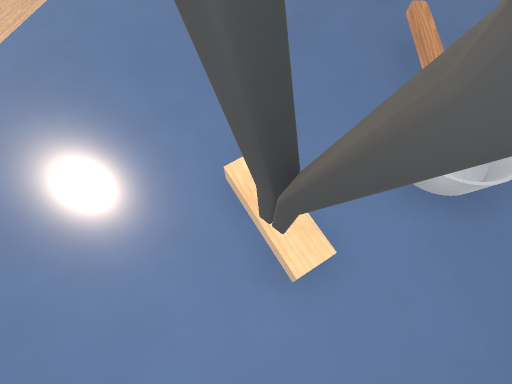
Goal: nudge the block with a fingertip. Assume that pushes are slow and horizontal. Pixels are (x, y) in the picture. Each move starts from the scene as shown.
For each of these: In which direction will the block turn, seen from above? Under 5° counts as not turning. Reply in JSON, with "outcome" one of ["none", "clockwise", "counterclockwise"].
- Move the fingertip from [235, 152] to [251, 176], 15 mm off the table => {"outcome": "none"}
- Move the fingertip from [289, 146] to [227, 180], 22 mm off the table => {"outcome": "counterclockwise"}
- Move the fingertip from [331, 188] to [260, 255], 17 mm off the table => {"outcome": "clockwise"}
